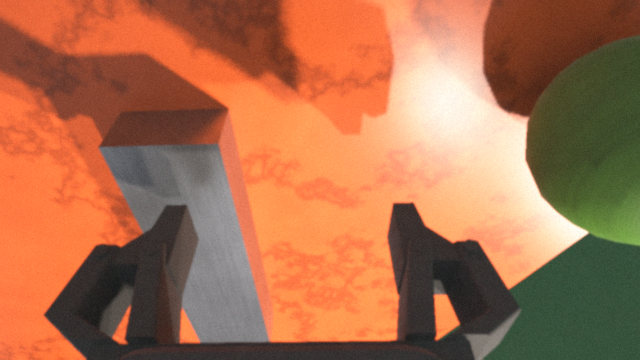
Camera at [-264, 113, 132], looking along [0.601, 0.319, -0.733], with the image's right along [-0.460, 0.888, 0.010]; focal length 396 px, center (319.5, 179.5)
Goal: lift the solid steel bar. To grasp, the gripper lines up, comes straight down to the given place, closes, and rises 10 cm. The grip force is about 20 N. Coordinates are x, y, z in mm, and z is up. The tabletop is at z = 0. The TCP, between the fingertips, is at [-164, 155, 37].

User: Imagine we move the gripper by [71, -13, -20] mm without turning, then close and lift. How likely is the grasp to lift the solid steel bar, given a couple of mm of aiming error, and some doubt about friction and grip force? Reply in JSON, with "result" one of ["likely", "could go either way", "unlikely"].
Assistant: {"result": "likely"}

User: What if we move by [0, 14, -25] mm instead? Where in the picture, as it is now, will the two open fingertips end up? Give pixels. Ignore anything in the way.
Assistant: [240, 187] and [409, 185]

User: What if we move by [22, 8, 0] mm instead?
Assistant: [197, 260] and [374, 258]

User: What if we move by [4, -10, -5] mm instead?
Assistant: [165, 209] and [358, 207]

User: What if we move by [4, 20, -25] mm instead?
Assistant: [250, 198] and [415, 197]
